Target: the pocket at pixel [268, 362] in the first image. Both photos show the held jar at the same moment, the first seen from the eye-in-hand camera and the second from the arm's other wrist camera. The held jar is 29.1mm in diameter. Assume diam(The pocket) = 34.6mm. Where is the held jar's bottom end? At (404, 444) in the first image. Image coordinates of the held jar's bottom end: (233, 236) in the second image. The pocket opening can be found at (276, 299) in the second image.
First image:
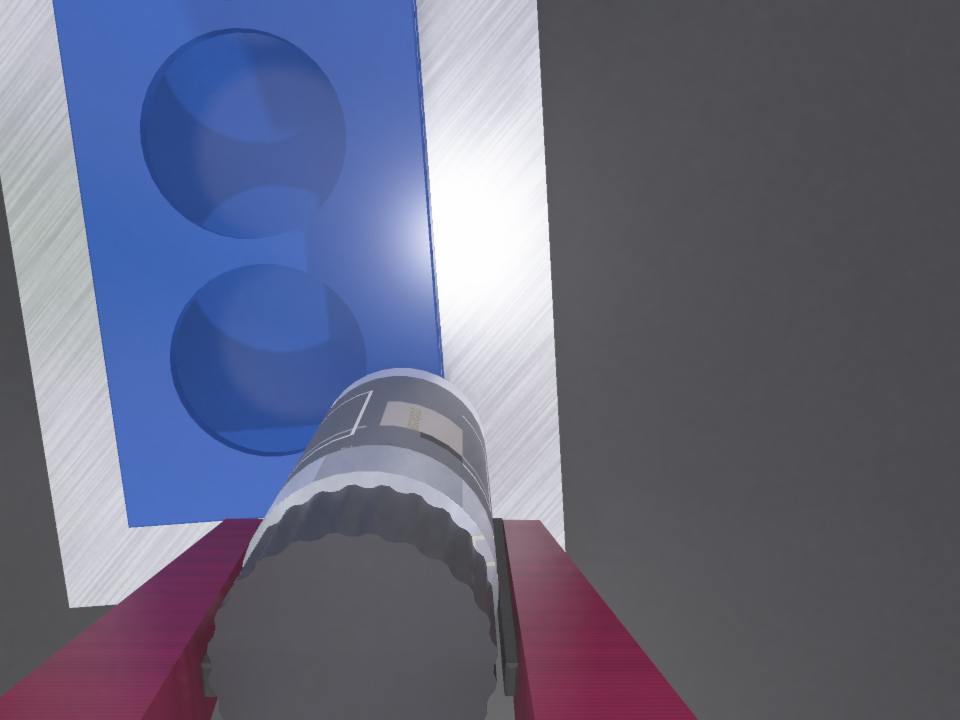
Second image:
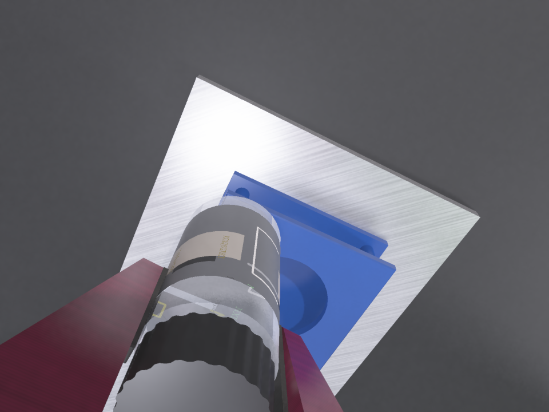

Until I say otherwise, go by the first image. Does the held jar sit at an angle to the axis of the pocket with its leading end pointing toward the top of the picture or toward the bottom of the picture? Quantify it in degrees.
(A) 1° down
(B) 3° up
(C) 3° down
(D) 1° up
B
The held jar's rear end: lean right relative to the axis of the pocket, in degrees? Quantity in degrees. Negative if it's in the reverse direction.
0
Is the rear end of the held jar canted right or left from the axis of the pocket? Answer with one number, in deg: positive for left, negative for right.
0
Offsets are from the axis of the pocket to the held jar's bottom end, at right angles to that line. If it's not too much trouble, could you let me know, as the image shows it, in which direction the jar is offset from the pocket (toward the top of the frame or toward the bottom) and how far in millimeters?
Toward the bottom of the frame, 15 mm
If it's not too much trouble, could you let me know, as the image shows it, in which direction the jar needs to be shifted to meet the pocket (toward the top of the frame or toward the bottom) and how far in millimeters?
Toward the top of the frame, 15 mm
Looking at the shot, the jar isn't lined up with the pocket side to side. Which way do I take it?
Left
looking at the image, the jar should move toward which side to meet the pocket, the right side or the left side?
the left side
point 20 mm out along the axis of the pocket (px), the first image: (237, 383)
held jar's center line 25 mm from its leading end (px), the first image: (391, 497)
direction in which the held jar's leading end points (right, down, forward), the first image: [-0.02, -0.21, 0.98]
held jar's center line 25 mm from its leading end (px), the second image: (223, 282)
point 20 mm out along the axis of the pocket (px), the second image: (272, 343)
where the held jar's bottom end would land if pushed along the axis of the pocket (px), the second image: (233, 235)
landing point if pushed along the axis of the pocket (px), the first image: (404, 443)
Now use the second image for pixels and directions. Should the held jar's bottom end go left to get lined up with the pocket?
no
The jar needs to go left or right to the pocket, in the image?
Right
